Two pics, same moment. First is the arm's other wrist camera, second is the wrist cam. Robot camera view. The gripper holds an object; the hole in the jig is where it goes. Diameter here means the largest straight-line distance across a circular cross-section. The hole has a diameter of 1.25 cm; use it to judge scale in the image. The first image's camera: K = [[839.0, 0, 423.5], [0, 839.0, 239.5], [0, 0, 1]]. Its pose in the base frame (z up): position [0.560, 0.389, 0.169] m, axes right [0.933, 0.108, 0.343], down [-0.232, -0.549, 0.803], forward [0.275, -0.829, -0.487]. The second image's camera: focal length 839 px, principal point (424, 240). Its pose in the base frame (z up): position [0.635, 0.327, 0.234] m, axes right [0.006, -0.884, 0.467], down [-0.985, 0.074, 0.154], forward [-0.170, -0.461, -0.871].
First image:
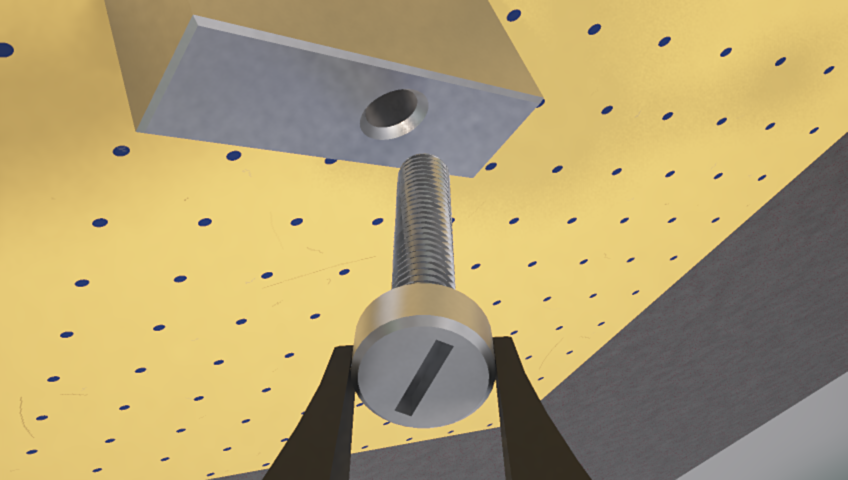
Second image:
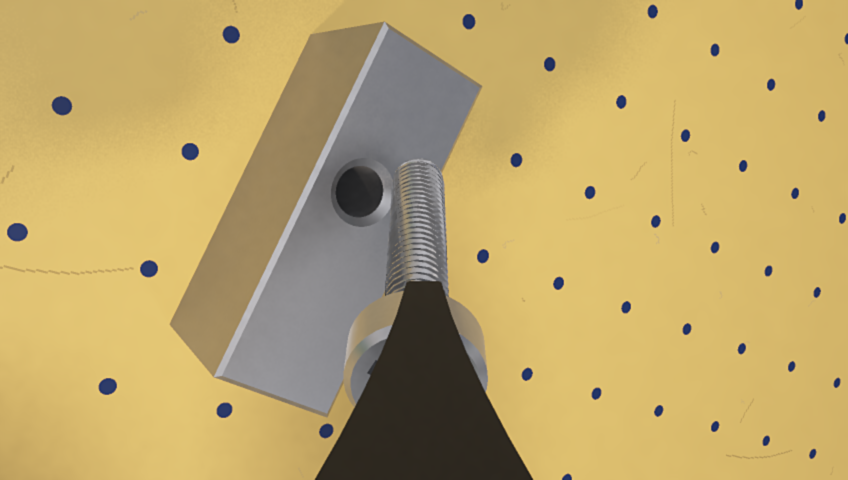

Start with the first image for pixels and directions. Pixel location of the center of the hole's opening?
(394, 115)
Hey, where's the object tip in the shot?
(423, 175)
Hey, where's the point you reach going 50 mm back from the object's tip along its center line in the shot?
(423, 300)
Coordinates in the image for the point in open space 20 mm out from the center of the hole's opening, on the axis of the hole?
(424, 183)
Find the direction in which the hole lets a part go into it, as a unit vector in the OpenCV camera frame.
[-0.34, -0.80, 0.49]
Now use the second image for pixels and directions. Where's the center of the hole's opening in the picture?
(363, 192)
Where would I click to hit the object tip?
(418, 180)
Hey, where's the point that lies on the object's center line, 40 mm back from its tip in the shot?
(417, 275)
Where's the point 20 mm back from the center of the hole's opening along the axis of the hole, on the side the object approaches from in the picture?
(400, 202)
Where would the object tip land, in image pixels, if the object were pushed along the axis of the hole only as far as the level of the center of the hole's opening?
(395, 176)
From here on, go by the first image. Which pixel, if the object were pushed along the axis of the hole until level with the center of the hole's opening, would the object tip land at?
(406, 136)
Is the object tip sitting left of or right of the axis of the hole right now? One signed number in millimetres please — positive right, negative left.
0
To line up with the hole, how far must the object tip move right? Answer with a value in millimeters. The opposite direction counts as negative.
0
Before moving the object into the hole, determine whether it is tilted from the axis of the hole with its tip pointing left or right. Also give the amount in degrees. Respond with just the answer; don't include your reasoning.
right, 10°
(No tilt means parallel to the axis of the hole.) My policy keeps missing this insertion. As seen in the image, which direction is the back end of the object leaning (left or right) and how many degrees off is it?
Left, 10 degrees
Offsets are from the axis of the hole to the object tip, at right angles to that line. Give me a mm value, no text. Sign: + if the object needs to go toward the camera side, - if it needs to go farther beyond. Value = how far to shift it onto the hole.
9
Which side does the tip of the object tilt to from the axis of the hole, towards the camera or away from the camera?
away
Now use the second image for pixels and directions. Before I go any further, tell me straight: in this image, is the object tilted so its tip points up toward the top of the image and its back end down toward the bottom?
Yes
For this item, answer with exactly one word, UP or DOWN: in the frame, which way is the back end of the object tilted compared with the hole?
DOWN
